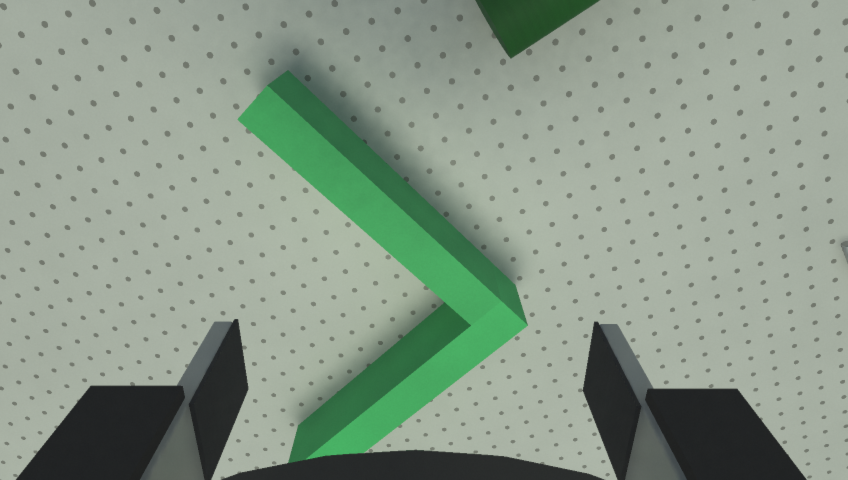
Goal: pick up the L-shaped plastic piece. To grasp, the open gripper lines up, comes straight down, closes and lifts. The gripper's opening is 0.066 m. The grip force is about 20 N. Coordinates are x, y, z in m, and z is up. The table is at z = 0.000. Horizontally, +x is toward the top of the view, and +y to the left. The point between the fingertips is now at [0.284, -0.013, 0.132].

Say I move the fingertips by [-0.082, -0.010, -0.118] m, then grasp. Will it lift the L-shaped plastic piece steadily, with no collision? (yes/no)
yes

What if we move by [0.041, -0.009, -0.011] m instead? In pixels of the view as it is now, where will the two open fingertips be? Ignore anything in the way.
[280, 129] and [646, 133]

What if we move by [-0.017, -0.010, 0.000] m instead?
[302, 424] and [624, 426]
